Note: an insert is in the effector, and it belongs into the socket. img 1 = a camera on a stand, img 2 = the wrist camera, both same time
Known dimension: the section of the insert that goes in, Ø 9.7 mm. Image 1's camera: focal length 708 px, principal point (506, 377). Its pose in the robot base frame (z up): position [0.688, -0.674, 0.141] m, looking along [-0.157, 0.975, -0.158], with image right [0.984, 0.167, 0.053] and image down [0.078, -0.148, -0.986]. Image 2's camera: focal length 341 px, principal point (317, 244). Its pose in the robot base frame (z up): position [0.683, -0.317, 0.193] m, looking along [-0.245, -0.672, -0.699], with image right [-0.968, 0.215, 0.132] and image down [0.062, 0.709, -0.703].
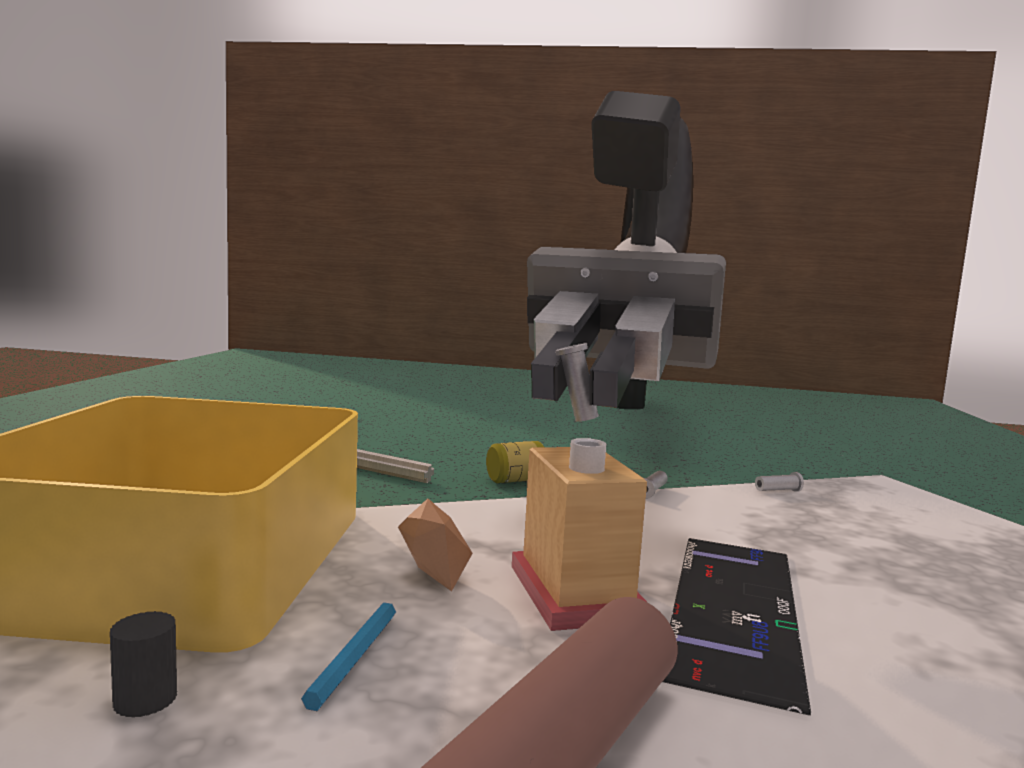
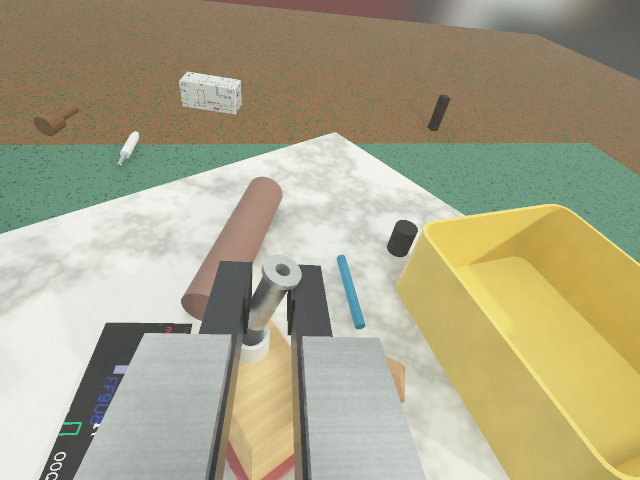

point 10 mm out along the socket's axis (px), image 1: (590, 418)
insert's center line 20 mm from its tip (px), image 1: (576, 371)
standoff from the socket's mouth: 10.0 mm
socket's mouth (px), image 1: (588, 442)
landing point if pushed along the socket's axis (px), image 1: (585, 442)
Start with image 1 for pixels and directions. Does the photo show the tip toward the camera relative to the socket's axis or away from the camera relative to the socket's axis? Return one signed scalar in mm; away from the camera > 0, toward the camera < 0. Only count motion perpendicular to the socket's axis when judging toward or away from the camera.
0.1
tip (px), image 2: (255, 319)
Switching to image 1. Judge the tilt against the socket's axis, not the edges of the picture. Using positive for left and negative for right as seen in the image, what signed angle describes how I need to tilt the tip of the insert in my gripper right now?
17°
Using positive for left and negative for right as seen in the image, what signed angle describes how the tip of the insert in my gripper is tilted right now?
-17°
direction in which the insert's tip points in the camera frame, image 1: [0.22, 0.97, 0.07]
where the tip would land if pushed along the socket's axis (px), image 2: (255, 332)
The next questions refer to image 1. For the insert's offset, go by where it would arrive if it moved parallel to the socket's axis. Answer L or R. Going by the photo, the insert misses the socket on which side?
L
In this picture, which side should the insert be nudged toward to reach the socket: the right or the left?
It should be nudged toward the right.
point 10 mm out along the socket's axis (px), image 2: (251, 319)
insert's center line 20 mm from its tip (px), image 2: (272, 288)
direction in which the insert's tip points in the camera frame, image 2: [-0.41, 0.67, 0.62]
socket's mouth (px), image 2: (251, 333)
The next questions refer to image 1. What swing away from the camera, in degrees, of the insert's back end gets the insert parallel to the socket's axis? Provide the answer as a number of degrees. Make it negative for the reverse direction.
-3
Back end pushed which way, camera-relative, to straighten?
Toward the camera.
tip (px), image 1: (586, 418)
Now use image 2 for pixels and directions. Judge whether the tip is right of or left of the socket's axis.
right
